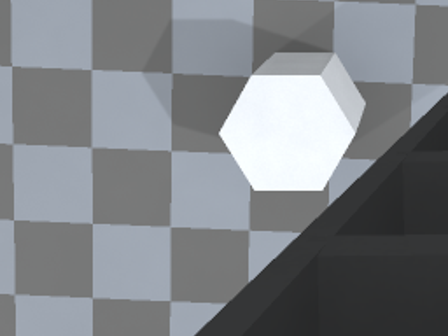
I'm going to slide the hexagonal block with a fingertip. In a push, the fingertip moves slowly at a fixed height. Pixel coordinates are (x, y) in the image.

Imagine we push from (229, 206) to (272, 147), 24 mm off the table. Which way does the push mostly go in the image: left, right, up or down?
up

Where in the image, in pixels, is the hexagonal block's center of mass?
(297, 117)

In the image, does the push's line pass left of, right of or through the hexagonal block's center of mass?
Through it

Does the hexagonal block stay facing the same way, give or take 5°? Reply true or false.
true
